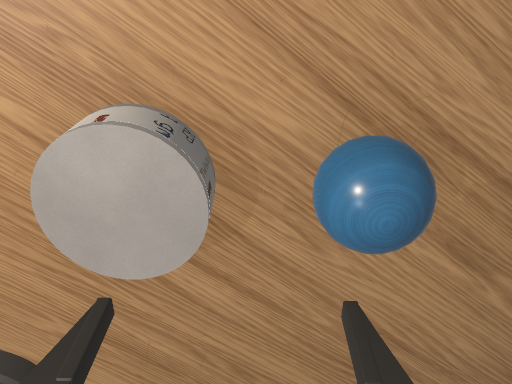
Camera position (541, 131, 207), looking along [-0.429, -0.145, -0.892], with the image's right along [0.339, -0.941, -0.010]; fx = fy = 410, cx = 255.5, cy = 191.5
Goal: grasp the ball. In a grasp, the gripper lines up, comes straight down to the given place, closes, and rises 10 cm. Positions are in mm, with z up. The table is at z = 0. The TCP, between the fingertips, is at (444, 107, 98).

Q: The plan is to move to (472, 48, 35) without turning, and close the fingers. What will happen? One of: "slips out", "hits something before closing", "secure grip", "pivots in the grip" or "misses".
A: secure grip

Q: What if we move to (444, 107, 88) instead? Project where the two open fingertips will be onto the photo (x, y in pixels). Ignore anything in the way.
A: (122, 286) and (337, 289)

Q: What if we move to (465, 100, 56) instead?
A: (172, 203) and (361, 206)

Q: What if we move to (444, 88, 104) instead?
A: (164, 331) and (395, 334)
